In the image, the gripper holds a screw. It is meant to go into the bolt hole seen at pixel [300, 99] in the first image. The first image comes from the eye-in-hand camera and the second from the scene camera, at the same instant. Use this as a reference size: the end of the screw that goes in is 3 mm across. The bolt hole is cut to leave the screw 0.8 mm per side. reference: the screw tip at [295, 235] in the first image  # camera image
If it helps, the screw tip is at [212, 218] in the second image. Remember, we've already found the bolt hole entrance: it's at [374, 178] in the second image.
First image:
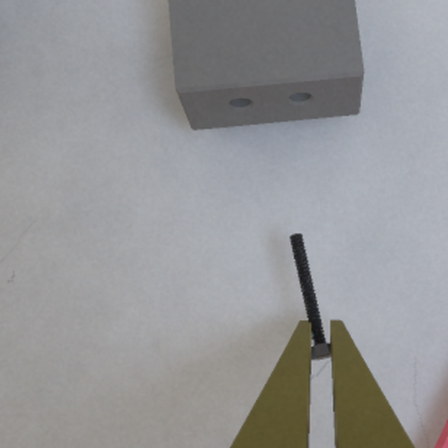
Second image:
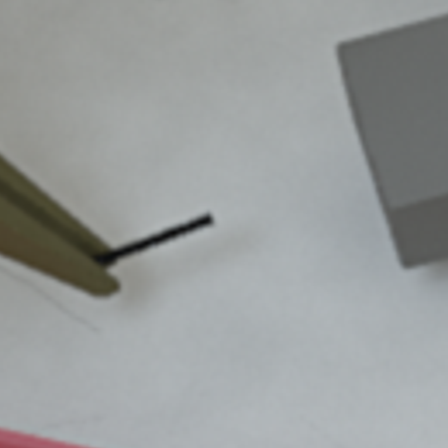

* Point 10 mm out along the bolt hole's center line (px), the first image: [305, 143]
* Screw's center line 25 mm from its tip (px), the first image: [321, 349]
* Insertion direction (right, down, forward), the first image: [-0.11, -0.98, 0.17]
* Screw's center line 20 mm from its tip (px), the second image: [103, 259]
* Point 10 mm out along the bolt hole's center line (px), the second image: [318, 193]
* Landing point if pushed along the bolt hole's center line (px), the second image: [372, 174]
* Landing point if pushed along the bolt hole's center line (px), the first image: [282, 110]

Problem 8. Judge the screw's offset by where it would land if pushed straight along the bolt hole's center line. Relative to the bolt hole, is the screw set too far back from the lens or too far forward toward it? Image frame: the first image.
Too far back from the lens, 4.0 mm.

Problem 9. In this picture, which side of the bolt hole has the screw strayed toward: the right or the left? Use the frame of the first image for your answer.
It has strayed toward the left.

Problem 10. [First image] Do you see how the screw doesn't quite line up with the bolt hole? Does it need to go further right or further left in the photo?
It needs to go further right.

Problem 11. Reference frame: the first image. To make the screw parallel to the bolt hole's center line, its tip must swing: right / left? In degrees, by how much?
Right, 6.2°

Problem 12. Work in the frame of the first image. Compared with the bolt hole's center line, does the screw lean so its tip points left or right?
Left

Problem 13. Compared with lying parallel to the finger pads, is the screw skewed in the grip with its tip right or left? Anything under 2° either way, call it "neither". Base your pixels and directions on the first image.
Left
